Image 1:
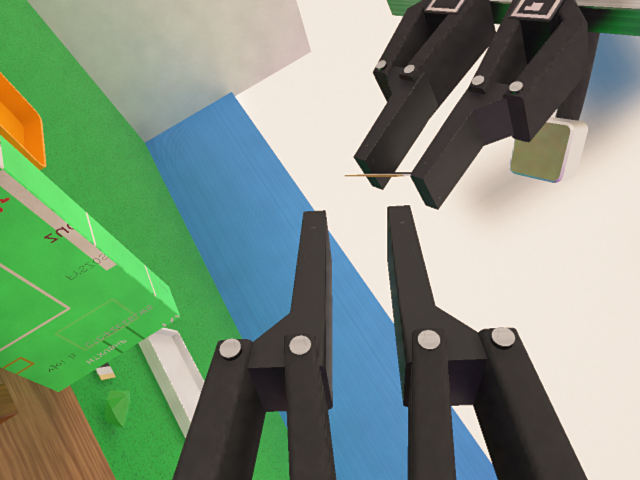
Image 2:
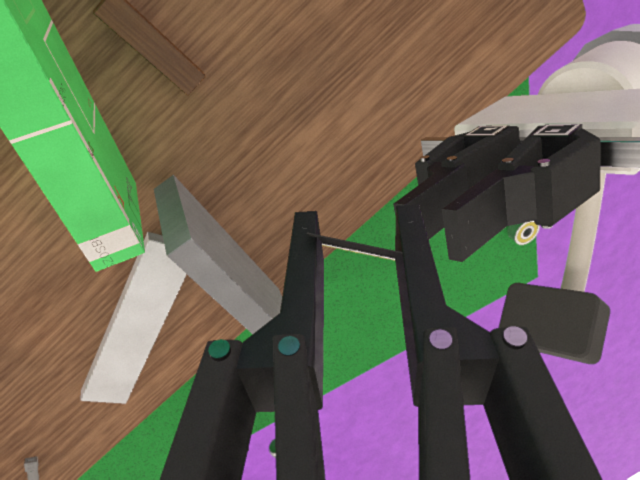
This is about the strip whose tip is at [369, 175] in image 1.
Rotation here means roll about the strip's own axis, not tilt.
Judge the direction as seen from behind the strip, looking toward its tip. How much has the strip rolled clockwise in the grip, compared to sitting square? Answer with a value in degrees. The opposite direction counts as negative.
15
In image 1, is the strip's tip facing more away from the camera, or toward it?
Toward
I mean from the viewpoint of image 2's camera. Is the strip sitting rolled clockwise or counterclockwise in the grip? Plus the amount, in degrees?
15° clockwise
